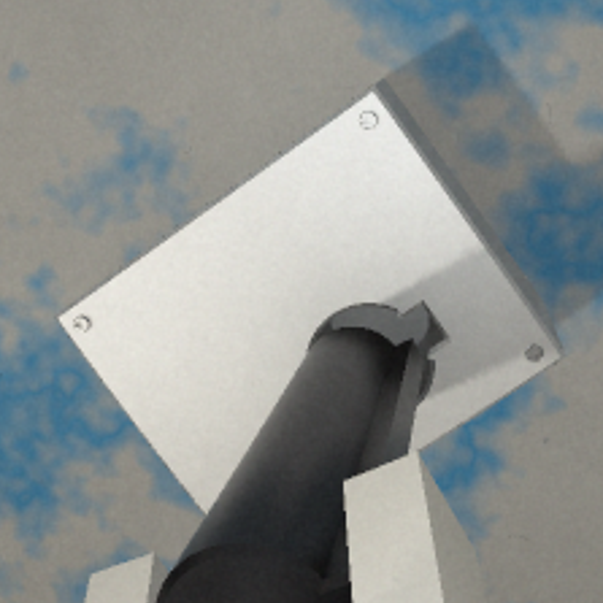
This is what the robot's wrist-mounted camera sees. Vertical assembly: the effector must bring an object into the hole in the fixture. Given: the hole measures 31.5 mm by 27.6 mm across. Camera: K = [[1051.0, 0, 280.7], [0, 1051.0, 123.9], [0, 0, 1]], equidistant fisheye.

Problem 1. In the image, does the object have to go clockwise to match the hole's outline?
No.
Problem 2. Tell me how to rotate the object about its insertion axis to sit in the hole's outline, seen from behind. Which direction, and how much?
Counterclockwise, 10 degrees
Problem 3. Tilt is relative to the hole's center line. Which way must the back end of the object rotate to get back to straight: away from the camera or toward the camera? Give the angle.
Away from the camera, 2°
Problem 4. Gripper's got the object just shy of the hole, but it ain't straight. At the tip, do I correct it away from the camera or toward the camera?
Toward
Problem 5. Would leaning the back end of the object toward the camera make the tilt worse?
Yes
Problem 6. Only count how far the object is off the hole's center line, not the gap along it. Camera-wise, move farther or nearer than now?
Nearer
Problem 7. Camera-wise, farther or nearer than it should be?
Farther
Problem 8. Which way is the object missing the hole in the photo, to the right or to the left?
It's missing it to the left.
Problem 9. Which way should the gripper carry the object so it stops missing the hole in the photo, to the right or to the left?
It should carry it to the right.
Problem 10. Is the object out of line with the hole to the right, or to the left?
left
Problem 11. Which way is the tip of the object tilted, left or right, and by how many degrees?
Right, 3 degrees
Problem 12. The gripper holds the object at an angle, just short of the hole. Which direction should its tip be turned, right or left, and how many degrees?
Left, 3 degrees
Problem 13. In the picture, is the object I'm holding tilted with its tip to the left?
No
